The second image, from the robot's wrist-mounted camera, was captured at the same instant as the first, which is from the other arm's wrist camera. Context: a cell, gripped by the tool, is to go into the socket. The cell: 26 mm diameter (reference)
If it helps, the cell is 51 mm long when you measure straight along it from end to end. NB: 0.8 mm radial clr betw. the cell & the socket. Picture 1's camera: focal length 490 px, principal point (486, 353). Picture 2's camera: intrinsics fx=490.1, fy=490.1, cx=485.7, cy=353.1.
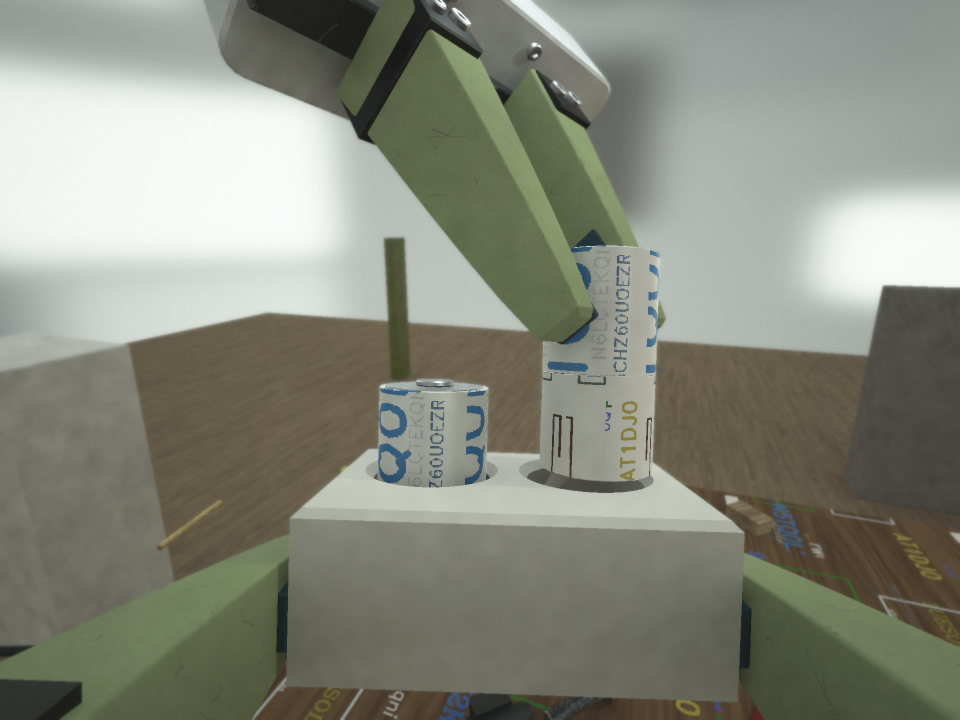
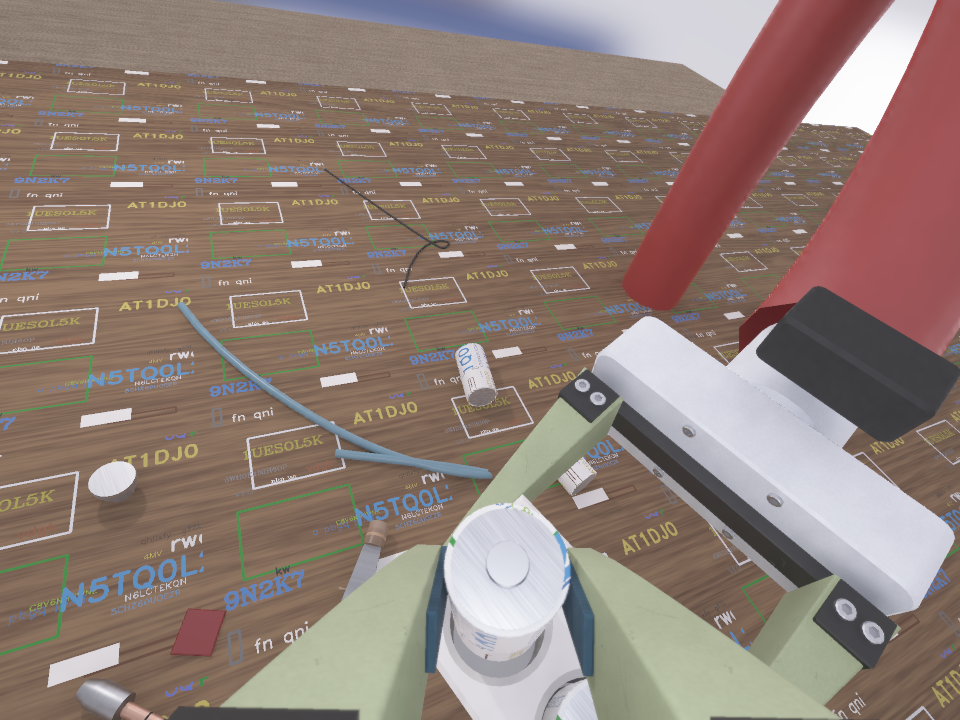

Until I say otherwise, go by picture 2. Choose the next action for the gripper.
Shift the cell 3 mm toward the bottom of the picture. Then guide it straight in.
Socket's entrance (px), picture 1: (584, 472)
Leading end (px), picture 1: (594, 467)
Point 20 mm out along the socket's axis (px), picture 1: (587, 389)
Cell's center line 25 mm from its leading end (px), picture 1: (597, 361)
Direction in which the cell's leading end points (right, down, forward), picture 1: [-0.03, 1.00, 0.02]
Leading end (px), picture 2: (498, 608)
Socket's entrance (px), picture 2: (497, 619)
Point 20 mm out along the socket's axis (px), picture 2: (500, 607)
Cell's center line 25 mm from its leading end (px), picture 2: (502, 590)
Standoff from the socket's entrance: 2 mm
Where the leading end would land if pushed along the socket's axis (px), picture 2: (497, 609)
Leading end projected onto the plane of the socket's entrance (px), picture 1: (594, 475)
